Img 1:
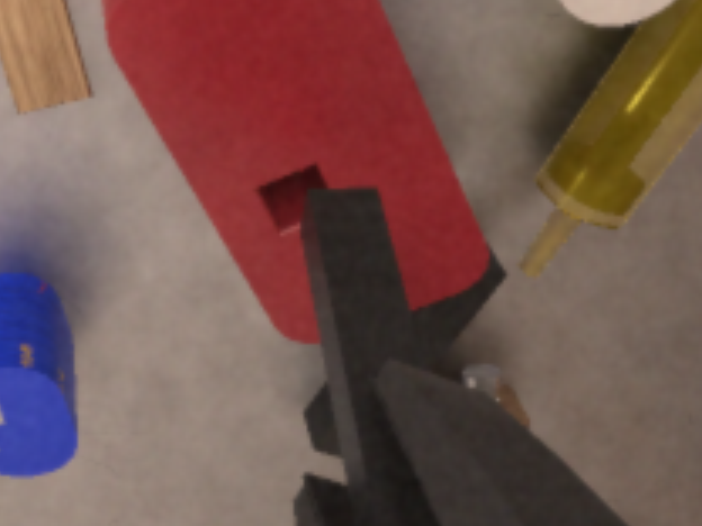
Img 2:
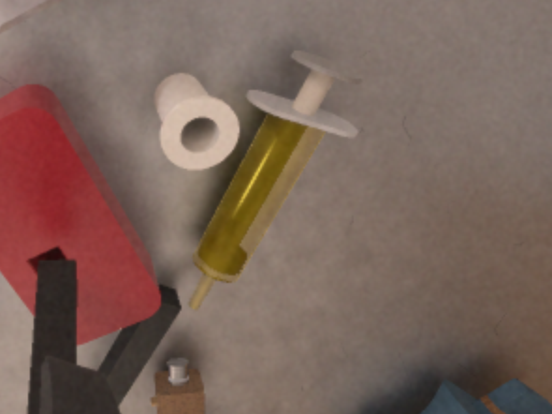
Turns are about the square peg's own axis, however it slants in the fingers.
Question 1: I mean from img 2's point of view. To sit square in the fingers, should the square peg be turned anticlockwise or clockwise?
clockwise
